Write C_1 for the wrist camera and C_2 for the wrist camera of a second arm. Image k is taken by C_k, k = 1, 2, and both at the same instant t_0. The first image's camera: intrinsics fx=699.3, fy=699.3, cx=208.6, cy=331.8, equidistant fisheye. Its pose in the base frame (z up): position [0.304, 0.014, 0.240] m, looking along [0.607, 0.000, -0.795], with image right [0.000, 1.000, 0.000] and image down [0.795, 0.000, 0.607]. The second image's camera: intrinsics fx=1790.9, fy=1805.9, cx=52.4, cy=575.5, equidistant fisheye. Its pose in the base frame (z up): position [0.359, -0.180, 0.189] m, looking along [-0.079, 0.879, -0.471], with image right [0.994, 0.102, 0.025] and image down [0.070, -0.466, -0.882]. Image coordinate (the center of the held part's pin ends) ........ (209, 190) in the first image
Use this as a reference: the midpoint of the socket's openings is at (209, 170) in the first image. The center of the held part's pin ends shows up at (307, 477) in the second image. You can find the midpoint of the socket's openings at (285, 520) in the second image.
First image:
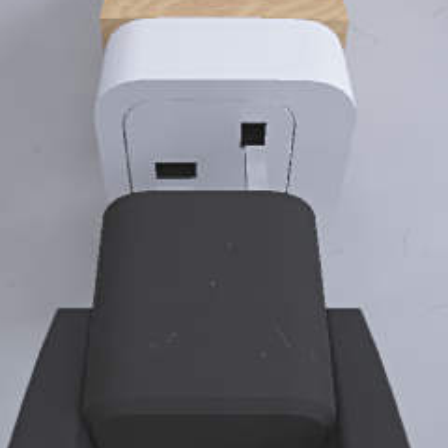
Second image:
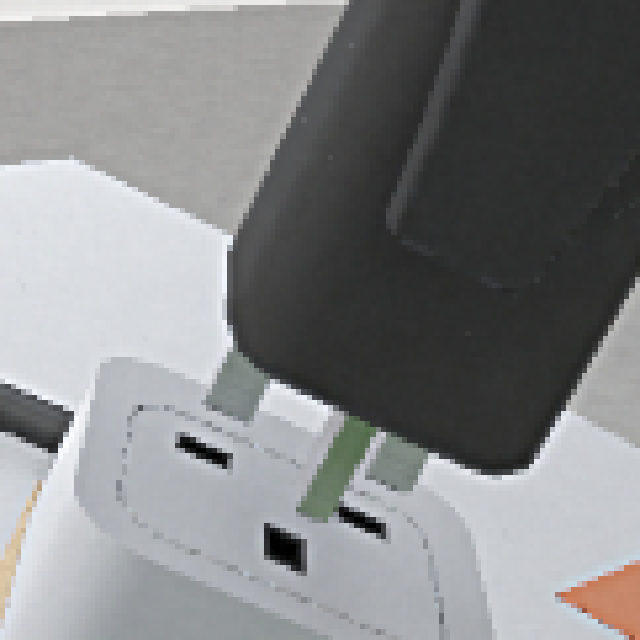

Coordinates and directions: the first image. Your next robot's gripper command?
It's lined up and straight, so push it straight in.
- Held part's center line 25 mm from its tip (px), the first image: (209, 281)
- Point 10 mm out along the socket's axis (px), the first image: (208, 203)
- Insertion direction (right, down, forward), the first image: [0.00, -0.85, 0.52]
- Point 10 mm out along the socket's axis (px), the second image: (321, 451)
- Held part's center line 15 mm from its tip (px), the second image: (363, 371)
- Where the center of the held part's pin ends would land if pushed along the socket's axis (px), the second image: (284, 520)
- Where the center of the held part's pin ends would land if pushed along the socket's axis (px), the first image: (209, 170)
